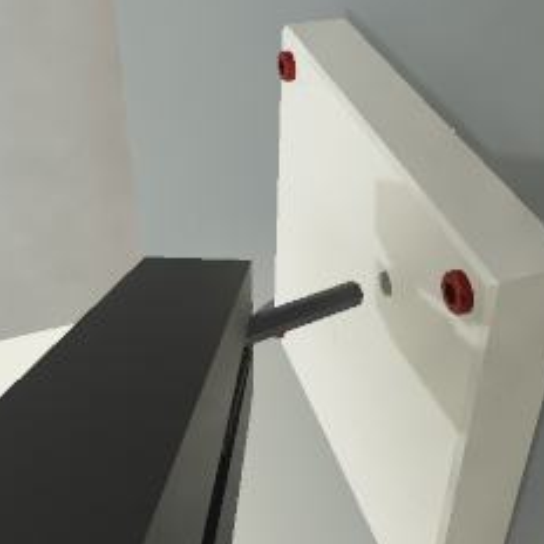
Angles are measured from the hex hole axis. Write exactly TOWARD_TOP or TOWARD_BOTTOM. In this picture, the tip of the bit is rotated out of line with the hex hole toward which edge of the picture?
TOWARD_TOP
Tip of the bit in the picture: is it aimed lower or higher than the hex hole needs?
higher
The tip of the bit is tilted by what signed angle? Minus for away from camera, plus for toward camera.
-5°
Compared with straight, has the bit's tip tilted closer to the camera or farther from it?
Farther from the camera.
